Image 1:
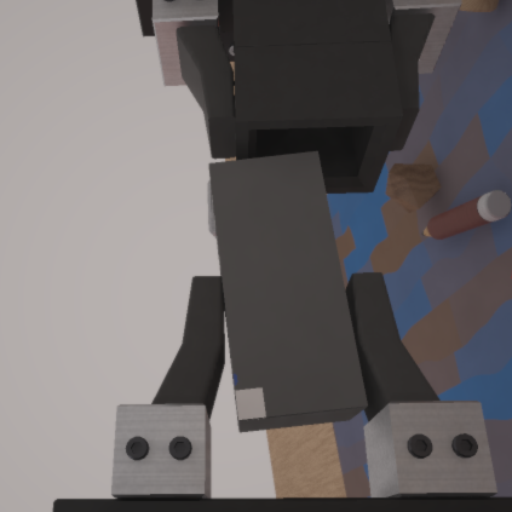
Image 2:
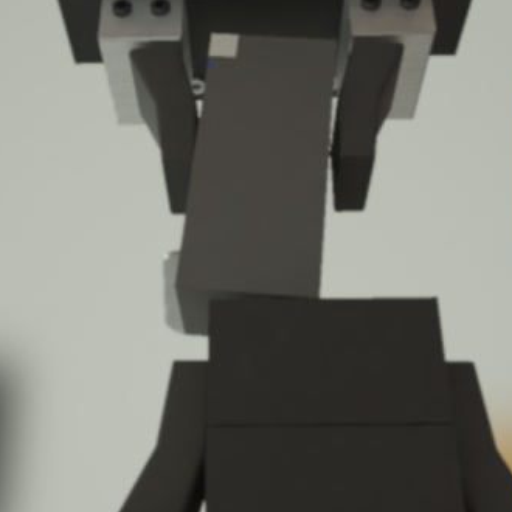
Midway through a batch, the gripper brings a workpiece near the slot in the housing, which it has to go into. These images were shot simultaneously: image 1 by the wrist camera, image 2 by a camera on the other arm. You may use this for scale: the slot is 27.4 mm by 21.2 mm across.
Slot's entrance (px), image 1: (310, 160)
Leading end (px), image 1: (261, 178)
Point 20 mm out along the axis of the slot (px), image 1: (316, 231)
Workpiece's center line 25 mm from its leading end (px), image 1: (275, 271)
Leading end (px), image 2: (247, 318)
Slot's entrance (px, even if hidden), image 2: (315, 341)
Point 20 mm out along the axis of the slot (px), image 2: (311, 249)
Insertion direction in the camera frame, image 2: [0.00, 0.92, -0.40]
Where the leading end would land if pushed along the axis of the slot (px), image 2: (247, 342)
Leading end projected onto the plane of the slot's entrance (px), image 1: (260, 162)
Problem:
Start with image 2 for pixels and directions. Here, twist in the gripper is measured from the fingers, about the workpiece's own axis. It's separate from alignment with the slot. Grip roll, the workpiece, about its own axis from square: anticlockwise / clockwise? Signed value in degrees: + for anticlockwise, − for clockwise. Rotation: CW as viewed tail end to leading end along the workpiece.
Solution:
0
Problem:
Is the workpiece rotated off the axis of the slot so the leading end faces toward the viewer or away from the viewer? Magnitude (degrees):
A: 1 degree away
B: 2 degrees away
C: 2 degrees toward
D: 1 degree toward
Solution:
B
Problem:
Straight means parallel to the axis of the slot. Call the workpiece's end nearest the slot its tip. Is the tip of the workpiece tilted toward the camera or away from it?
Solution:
away
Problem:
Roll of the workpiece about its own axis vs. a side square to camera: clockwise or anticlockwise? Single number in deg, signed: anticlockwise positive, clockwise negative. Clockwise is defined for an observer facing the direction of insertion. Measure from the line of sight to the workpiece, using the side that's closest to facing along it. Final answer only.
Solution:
-3
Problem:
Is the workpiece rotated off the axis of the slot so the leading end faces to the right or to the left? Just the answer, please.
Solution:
Left
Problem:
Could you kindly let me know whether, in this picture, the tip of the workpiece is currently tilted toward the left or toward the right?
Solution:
The tip is tilted toward the left.
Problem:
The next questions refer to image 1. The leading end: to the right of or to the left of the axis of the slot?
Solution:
Left
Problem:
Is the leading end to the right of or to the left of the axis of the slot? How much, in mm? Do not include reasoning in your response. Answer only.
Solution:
12.4 mm left
